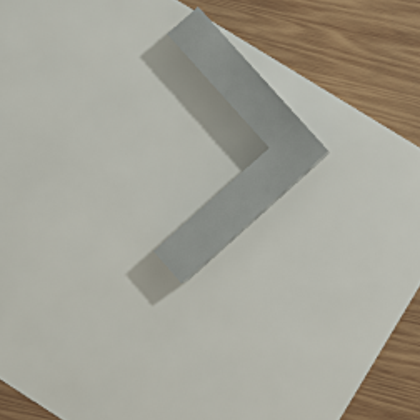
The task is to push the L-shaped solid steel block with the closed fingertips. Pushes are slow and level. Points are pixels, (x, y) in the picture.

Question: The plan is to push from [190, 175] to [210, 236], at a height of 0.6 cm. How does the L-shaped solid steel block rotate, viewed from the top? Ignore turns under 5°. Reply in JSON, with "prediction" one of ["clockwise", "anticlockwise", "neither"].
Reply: {"prediction": "anticlockwise"}
